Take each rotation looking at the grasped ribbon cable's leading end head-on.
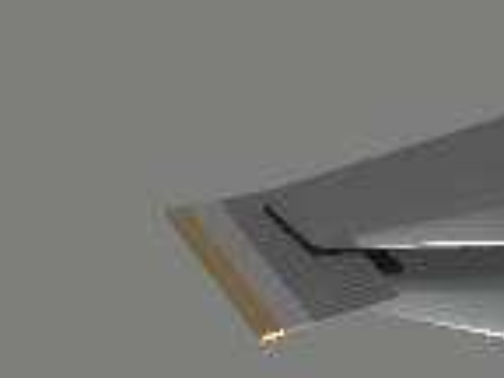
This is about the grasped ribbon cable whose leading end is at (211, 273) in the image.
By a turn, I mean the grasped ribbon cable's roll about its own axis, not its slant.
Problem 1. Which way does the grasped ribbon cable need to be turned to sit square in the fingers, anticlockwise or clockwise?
anticlockwise
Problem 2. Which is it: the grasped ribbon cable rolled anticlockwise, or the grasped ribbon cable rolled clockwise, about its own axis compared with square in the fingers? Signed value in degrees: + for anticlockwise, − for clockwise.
-11
